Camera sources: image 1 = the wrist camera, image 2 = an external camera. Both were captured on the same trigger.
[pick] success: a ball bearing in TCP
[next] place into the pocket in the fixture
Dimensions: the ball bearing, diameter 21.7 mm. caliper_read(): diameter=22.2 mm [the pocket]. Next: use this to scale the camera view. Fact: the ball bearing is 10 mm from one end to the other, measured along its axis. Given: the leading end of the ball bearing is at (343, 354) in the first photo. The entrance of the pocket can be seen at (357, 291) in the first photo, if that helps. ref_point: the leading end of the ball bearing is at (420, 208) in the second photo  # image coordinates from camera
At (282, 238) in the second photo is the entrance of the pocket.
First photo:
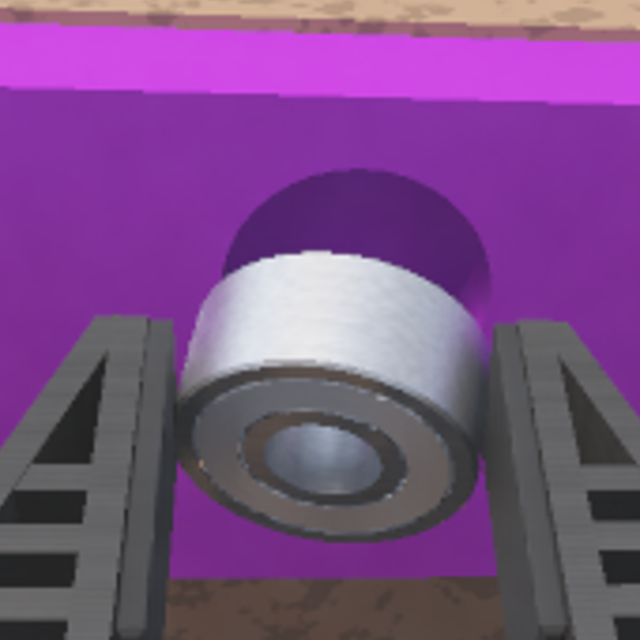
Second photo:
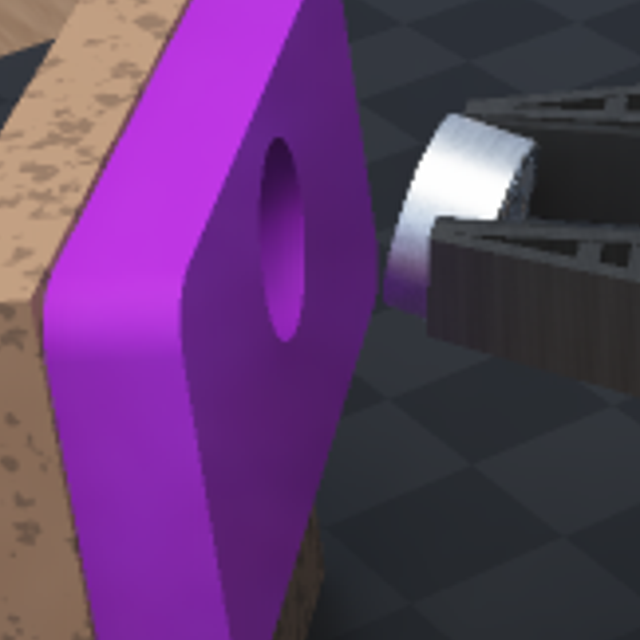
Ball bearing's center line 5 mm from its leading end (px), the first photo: (333, 408)
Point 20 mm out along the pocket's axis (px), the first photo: (366, 426)
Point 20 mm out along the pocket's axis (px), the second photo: (464, 230)
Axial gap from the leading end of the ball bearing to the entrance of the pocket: 15.9 mm
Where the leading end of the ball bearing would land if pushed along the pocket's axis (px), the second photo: (275, 215)
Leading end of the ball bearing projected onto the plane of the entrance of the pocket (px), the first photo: (338, 252)
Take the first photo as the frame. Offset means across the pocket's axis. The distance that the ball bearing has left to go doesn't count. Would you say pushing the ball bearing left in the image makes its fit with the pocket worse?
Yes
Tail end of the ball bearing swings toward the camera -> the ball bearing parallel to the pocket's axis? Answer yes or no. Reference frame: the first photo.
Yes
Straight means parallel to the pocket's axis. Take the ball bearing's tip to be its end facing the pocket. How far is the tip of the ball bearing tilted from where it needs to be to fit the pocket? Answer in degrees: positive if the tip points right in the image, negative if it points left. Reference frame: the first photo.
+11°
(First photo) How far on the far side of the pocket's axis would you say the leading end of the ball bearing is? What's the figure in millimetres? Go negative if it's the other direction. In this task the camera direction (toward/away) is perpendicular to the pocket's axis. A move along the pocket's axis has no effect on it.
-3.8
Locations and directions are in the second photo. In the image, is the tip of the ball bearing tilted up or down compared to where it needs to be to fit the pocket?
up
